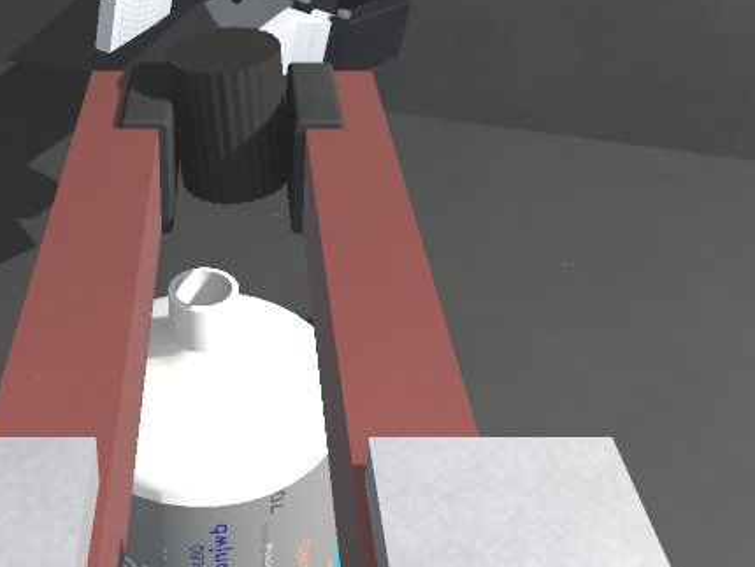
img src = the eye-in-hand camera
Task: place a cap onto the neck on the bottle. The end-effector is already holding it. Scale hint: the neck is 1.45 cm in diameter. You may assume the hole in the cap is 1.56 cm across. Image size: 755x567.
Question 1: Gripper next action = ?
Swing the cap's back end 5.6° to the right, pivoting on its bottom. Move the cap 6.7 mm to the left and 5.4 mm away from the viewer. Then slide it straight on.
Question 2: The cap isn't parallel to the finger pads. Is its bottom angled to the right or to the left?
right
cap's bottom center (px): (236, 175)
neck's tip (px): (203, 288)
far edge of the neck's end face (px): (203, 267)
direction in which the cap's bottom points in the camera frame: [0.10, 0.90, 0.42]
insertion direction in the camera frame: [0.00, 0.90, 0.43]
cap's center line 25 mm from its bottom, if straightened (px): (237, 53)
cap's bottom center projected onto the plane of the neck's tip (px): (236, 304)
